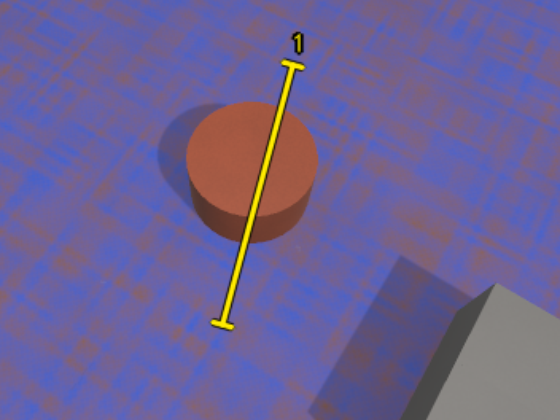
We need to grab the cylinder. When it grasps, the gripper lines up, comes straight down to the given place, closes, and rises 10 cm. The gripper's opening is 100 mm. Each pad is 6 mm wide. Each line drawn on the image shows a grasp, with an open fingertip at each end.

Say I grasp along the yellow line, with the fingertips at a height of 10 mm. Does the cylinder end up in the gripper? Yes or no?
Yes
